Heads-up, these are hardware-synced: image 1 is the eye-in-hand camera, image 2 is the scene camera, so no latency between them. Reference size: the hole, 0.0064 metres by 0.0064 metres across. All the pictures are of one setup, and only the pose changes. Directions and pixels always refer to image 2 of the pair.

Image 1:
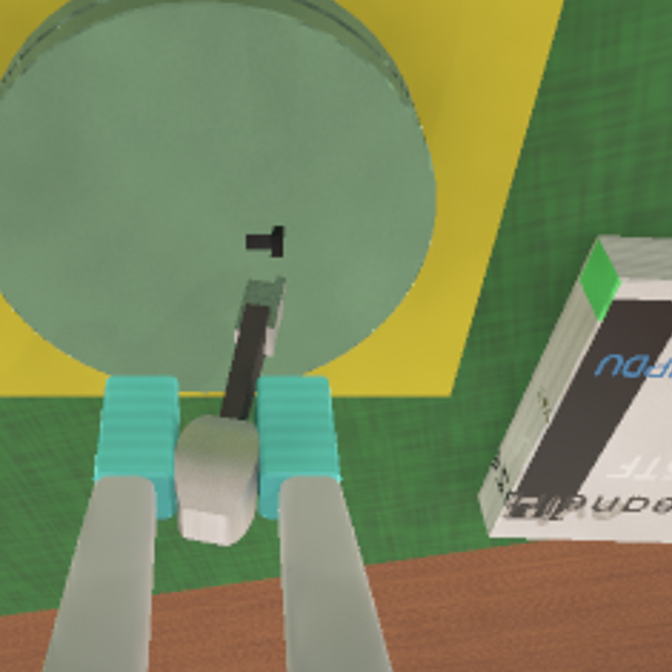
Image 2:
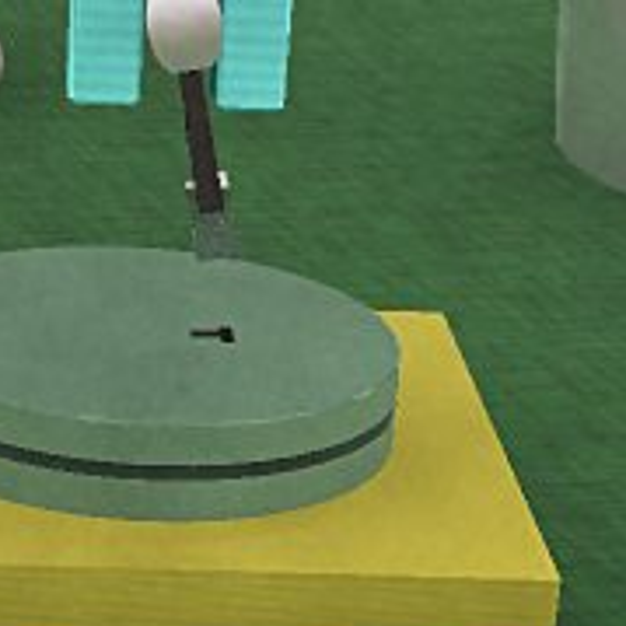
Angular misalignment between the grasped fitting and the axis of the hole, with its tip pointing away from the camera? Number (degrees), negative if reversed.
+5
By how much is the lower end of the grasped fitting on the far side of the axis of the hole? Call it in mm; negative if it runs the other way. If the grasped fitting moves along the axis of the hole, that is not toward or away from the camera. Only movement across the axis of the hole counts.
0
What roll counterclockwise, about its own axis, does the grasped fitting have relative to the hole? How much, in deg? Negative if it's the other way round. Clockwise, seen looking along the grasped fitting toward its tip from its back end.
0

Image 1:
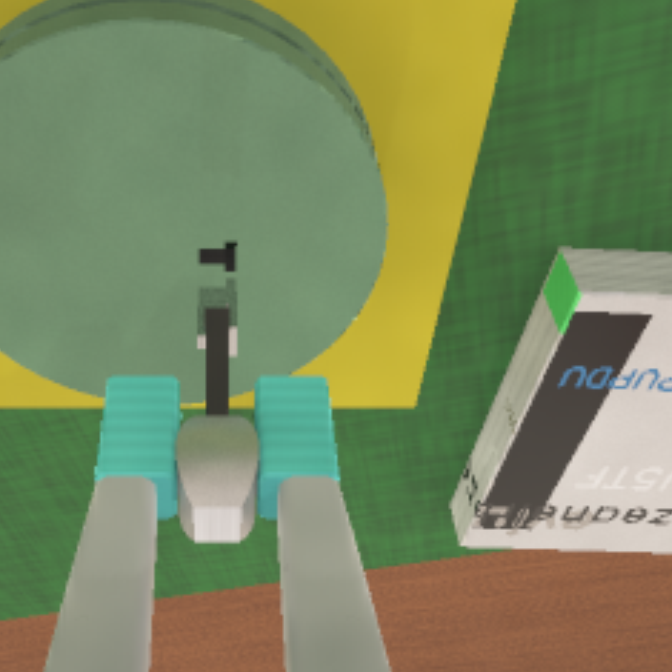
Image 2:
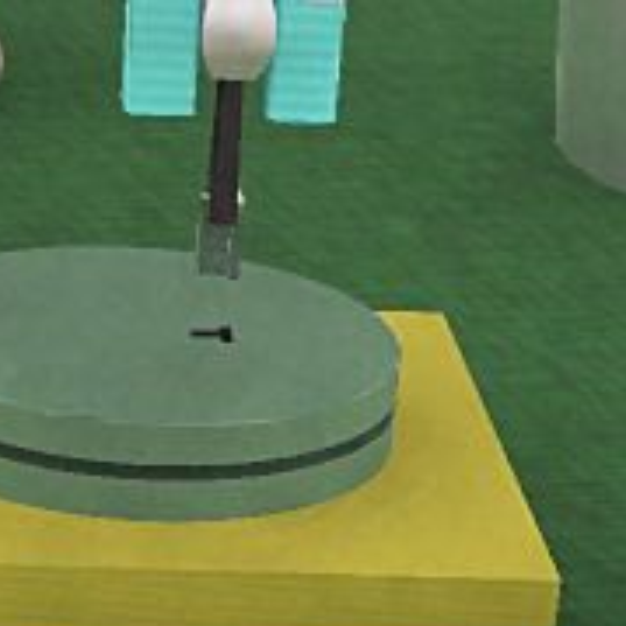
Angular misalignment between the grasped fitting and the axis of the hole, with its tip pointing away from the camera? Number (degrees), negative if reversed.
0
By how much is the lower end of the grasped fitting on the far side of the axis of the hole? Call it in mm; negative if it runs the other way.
0
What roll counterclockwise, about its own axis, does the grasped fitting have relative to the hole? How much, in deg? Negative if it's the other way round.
0

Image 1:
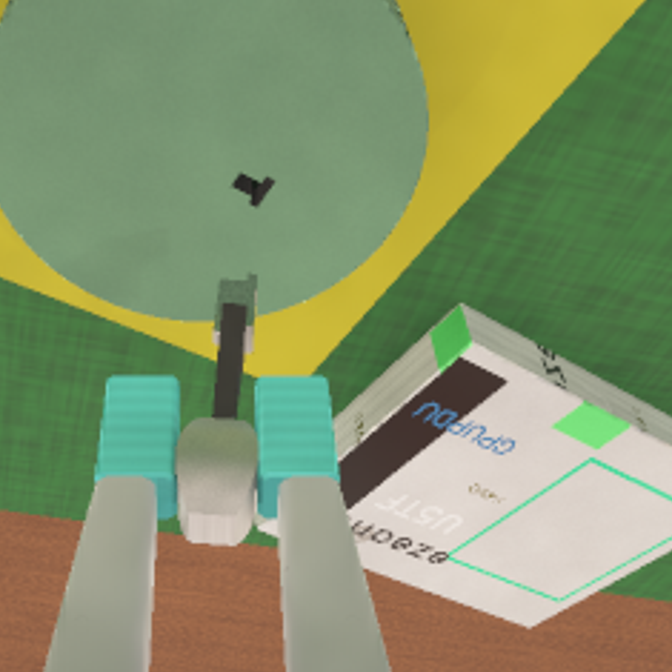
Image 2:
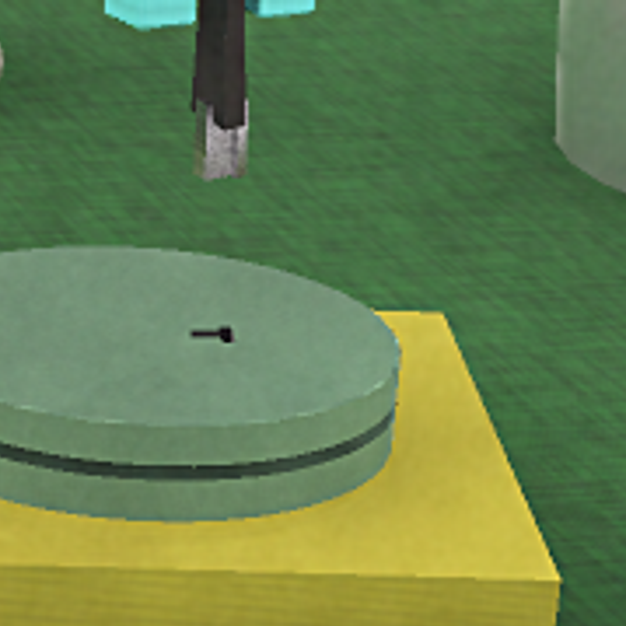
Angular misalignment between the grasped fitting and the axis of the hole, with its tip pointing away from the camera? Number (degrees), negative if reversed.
+6
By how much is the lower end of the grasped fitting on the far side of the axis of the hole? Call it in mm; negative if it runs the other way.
-3
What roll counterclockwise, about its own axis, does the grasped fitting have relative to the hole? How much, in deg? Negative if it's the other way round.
+29

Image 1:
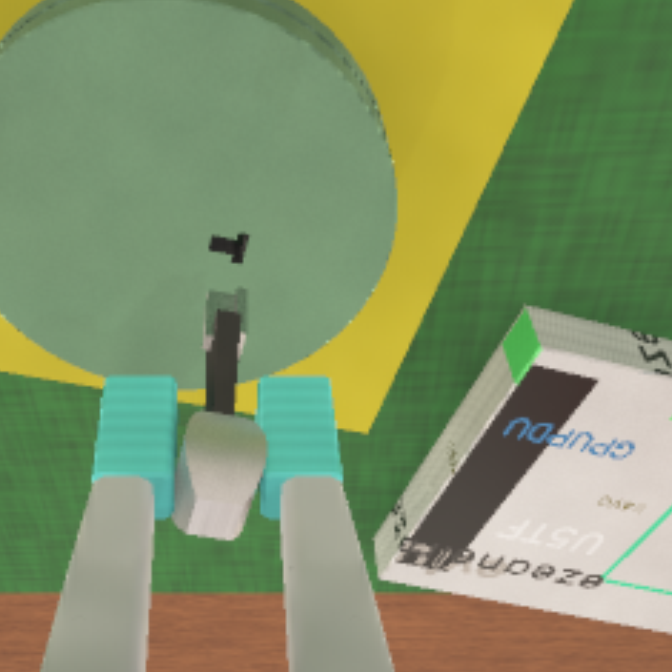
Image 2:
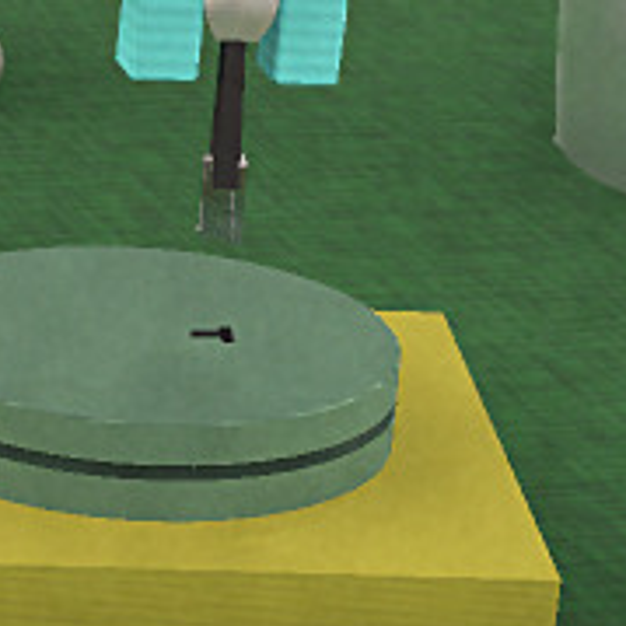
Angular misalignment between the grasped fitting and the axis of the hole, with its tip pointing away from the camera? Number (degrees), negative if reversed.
0
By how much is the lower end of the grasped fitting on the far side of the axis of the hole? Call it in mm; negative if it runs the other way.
0
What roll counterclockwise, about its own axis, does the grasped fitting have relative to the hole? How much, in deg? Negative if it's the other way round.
0
